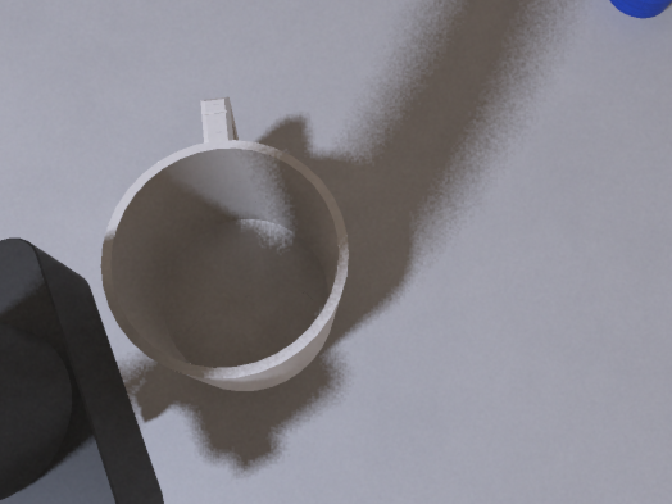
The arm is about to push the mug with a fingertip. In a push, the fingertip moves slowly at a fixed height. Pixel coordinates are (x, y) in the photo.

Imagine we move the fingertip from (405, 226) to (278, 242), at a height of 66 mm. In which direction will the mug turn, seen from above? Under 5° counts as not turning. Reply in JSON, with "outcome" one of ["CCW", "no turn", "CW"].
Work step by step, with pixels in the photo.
In the photo, it goes mostly left.
The center of mass is at (238, 269). Projected to the push's height, it's at (229, 248).
The push's line passes through the center of mass.
Pushing left, through the center of mass, slides it with almost no turn.
Answer: {"outcome": "no turn"}
